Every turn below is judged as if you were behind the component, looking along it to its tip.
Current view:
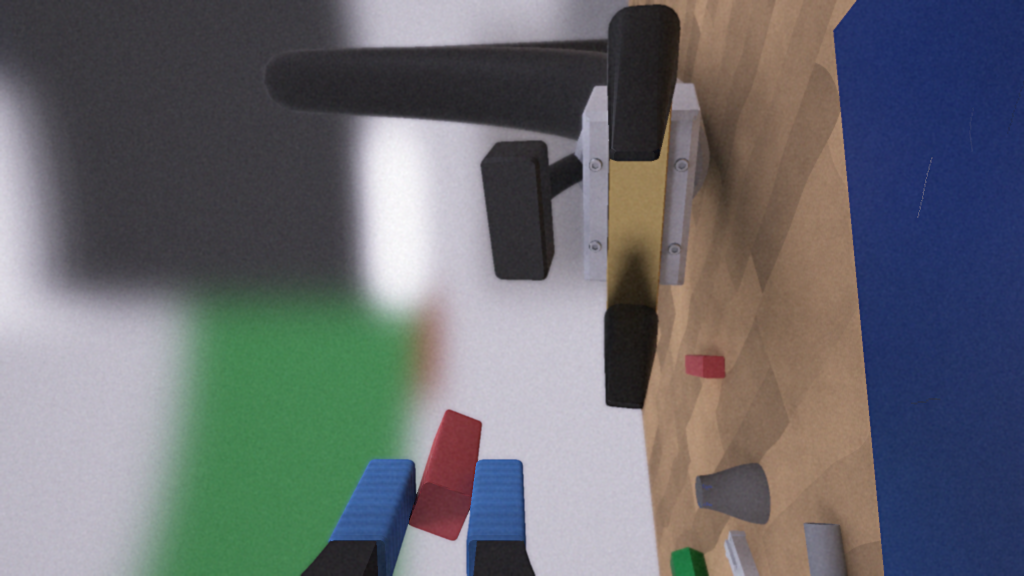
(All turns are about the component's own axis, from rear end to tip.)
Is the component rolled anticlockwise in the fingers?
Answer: no
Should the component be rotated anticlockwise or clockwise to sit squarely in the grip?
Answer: anticlockwise
